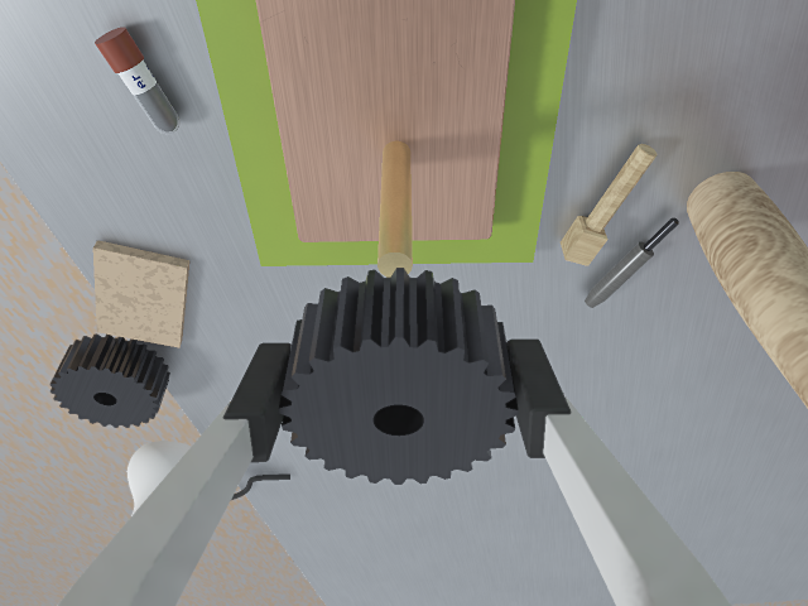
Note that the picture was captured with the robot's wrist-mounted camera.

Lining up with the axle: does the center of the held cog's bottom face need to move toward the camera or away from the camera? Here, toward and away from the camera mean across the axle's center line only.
away
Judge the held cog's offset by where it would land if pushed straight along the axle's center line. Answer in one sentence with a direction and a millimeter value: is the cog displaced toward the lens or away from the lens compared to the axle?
It is displaced 1 mm toward the lens.
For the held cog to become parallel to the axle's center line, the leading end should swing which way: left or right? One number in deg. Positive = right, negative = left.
0
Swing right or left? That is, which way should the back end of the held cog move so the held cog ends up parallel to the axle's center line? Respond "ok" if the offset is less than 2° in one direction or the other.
ok
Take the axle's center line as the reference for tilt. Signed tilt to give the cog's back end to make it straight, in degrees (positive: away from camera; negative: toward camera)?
+3°
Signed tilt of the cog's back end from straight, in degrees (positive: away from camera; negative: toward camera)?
-3°
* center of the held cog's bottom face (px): (399, 350)
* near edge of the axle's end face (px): (395, 252)
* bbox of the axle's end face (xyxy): [377, 252, 412, 278]
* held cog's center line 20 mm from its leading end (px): (398, 414)
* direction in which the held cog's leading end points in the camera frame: [0.00, -0.66, 0.75]
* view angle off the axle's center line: 42°
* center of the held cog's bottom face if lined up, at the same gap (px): (393, 352)
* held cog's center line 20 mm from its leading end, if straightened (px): (399, 417)
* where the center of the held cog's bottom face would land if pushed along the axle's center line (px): (400, 263)
